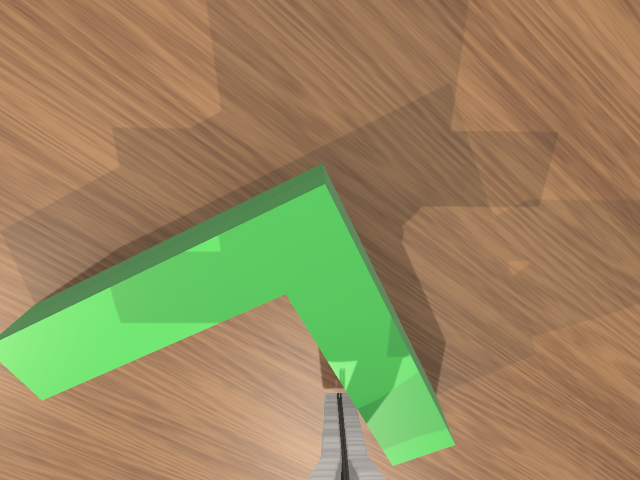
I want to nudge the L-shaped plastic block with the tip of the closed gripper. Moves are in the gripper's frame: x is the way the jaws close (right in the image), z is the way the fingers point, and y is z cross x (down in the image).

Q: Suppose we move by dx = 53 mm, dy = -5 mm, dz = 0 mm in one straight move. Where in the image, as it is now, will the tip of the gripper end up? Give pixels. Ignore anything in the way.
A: [490, 400]

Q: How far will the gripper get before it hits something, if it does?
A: About 1 mm
